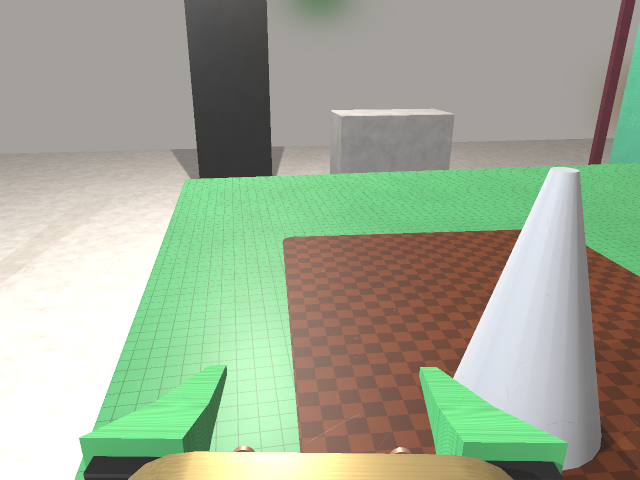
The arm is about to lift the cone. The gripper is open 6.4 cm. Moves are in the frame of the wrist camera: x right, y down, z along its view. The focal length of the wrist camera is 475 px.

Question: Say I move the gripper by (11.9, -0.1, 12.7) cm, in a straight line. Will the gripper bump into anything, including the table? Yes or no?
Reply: Yes
